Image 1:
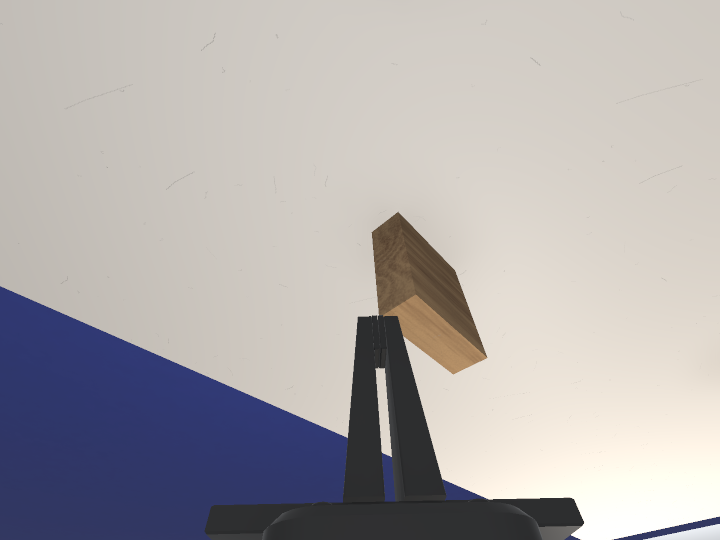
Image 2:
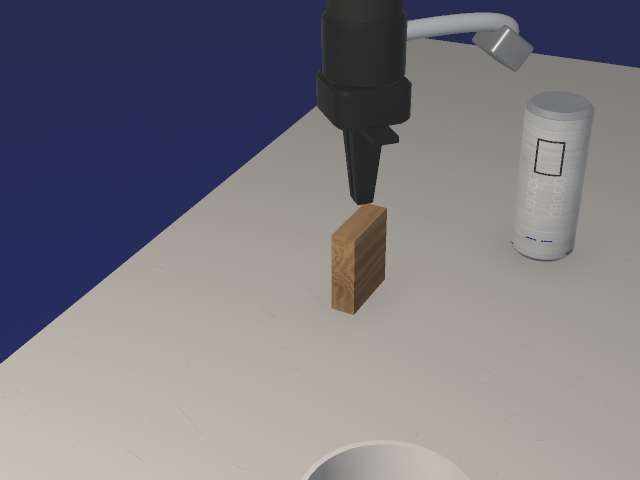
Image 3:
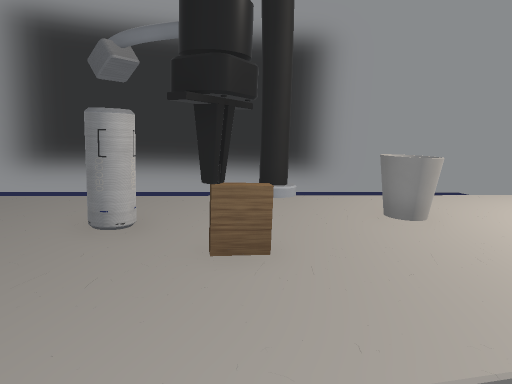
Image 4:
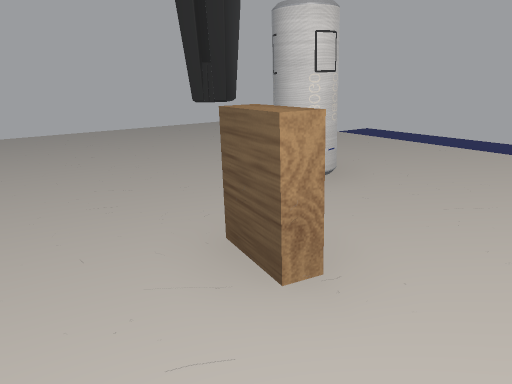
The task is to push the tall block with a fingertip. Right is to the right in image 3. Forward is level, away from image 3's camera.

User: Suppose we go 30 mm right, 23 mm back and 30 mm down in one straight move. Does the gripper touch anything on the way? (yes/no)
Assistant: yes
